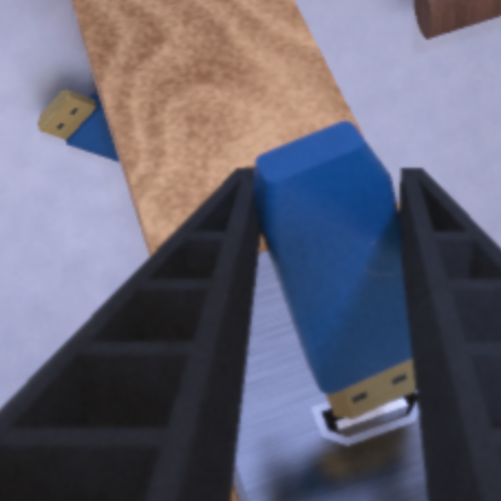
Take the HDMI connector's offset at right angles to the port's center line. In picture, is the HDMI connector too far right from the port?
Yes
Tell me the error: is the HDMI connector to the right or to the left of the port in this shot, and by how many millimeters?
To the right, 0.7 millimeters
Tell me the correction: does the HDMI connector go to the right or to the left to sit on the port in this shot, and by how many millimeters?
To the left, 0.7 millimeters
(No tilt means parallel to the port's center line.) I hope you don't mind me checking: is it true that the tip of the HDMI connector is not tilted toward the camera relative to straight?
No
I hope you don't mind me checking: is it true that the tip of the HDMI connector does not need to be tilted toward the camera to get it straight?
Yes
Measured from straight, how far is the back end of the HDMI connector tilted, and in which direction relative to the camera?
10°, away from the camera
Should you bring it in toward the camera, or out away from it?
Out away from it
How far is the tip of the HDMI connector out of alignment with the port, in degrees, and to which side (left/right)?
13 degrees, right
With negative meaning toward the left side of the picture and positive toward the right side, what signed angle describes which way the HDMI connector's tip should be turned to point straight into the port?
-13°
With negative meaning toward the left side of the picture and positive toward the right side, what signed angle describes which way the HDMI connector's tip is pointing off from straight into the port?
+13°
